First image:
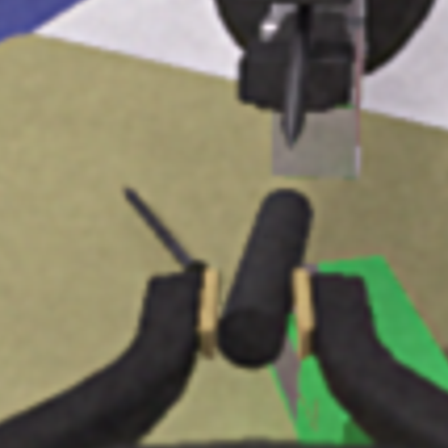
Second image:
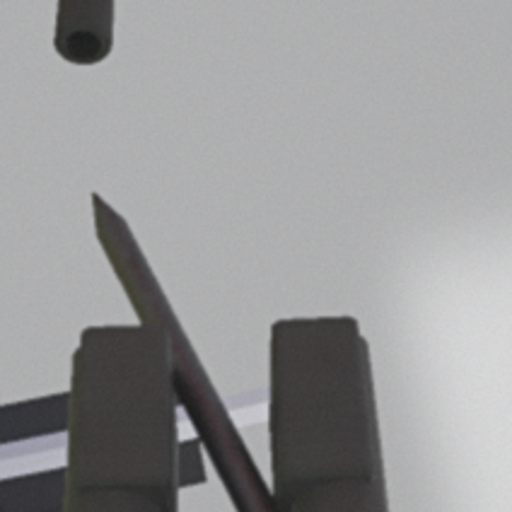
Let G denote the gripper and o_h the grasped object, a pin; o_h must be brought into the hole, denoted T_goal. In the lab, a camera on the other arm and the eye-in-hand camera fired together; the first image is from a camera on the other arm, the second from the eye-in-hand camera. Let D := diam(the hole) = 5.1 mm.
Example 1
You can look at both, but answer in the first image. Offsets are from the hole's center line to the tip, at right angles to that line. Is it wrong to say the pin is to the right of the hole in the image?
Yes
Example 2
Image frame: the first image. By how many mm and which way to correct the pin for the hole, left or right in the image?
2 mm right
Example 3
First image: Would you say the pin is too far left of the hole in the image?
Yes
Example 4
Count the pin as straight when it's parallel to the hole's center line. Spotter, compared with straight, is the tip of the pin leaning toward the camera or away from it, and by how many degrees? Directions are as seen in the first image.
Away from the camera, 21.5°
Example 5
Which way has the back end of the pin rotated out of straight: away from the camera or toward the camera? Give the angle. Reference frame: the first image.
Toward the camera, 21.5°
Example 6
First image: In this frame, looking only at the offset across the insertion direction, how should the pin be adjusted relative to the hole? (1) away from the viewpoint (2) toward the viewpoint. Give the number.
1
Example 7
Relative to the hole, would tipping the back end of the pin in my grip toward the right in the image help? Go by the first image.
Yes
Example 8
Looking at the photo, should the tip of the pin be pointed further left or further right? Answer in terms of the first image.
It should be pointed further left.
